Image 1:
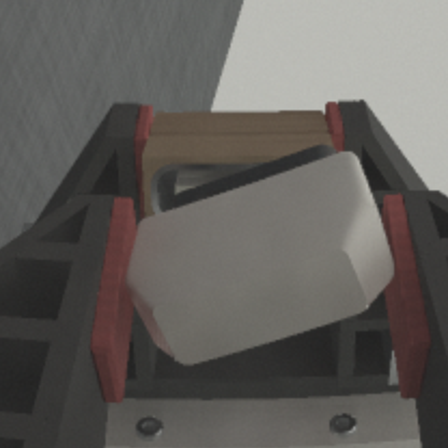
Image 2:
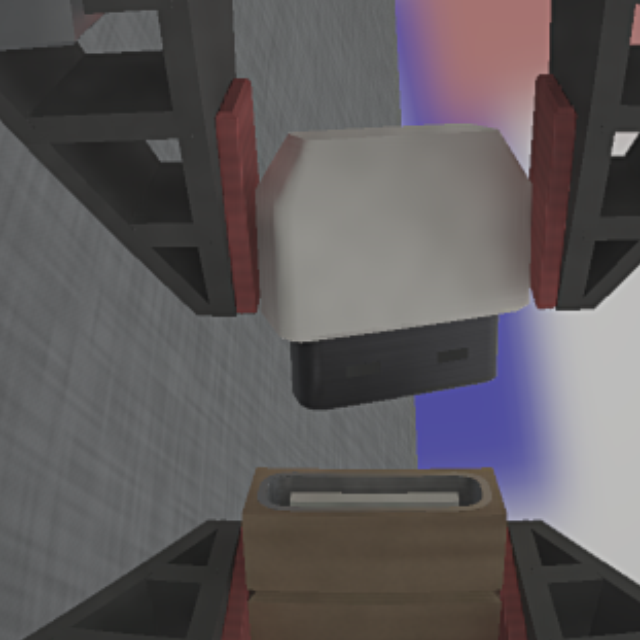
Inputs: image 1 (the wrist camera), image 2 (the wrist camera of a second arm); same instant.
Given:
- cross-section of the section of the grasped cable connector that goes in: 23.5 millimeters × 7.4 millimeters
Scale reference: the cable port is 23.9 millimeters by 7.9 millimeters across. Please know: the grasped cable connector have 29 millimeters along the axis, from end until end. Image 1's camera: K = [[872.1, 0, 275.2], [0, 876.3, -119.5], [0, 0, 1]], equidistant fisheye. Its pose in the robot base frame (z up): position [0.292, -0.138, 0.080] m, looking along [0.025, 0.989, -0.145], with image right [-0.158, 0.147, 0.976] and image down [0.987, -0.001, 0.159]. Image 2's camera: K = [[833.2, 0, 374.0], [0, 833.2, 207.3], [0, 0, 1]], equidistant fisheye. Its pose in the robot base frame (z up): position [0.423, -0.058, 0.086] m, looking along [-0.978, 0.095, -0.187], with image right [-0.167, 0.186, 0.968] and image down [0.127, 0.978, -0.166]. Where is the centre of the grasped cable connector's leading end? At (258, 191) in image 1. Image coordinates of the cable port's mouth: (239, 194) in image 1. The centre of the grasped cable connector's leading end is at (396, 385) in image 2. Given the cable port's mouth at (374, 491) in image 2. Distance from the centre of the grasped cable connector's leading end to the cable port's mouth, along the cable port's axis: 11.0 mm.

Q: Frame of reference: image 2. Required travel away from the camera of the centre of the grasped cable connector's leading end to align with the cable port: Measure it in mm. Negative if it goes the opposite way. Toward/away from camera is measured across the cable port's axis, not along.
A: -5
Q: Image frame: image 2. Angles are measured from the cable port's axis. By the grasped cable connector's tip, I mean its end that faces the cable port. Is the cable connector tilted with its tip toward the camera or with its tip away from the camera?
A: It's tilted 4° with its tip away from the camera.
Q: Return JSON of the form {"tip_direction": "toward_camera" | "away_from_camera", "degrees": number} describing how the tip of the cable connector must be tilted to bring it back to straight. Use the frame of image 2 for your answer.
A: {"tip_direction": "toward_camera", "degrees": 4}
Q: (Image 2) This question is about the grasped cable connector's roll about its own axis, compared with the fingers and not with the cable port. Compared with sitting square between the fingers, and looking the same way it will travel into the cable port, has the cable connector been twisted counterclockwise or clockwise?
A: counterclockwise
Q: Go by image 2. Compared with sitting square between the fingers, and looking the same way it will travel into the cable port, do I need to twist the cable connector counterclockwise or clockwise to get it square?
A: clockwise
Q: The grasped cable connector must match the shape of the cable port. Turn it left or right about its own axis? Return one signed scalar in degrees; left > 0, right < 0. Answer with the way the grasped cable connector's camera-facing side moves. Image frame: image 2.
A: 20
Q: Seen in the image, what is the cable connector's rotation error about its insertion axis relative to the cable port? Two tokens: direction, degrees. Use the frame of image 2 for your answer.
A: anticlockwise 20
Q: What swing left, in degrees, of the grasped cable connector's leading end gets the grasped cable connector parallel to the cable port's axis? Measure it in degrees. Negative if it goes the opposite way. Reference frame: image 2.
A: 1
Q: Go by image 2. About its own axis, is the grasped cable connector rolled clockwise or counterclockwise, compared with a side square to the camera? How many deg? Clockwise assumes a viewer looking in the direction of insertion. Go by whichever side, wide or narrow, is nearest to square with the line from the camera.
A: counterclockwise, 22°
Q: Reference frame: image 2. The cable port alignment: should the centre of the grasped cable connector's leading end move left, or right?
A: left
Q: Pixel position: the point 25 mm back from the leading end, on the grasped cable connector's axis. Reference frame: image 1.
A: (259, 292)
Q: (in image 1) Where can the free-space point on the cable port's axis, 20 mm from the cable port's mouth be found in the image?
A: (240, 254)
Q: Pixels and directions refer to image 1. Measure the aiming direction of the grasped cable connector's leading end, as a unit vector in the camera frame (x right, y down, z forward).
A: [-0.03, -0.10, 0.99]
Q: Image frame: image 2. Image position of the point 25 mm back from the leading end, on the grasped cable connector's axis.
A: (394, 164)
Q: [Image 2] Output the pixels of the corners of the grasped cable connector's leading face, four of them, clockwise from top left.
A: (287, 388), (475, 358), (504, 380), (305, 414)
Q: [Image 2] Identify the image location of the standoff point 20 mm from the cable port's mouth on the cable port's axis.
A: (374, 319)
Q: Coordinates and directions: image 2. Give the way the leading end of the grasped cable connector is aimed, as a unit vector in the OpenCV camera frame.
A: [0.02, 0.98, 0.20]
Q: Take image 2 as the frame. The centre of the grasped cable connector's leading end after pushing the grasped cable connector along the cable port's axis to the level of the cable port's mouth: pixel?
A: (396, 473)
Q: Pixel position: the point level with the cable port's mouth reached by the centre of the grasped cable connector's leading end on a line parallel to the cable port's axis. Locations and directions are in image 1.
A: (256, 163)
